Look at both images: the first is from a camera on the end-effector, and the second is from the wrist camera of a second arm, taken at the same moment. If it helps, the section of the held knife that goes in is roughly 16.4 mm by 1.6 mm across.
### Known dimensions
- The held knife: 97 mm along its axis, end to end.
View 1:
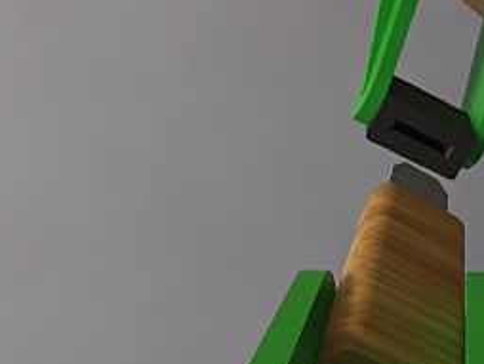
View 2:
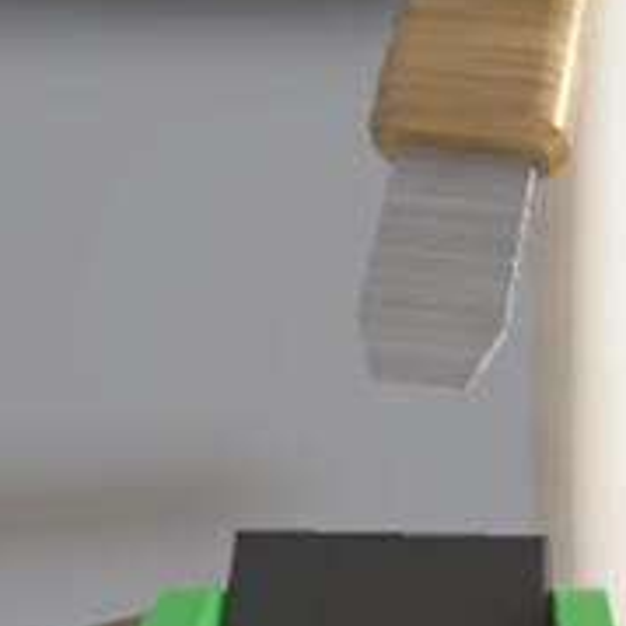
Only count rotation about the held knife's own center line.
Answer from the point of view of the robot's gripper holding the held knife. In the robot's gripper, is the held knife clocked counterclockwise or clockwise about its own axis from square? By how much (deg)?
30.3° clockwise
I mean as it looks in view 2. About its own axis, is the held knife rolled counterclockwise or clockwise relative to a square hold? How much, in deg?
30.3° counterclockwise
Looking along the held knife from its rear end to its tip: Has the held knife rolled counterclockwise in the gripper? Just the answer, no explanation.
No
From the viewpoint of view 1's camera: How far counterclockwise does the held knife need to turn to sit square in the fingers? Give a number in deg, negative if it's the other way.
30.3
